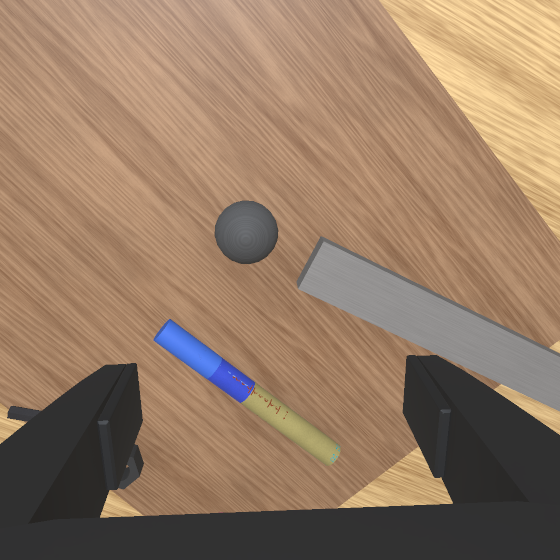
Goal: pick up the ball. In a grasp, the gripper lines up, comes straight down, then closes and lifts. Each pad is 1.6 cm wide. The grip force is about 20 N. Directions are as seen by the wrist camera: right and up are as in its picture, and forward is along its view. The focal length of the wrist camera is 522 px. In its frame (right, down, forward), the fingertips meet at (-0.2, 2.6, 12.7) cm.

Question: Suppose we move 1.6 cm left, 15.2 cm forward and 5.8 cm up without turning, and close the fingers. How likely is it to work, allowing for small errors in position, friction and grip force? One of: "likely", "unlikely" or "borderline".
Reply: borderline

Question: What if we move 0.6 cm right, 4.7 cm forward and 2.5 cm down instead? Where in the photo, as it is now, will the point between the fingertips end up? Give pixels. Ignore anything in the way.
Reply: (292, 434)
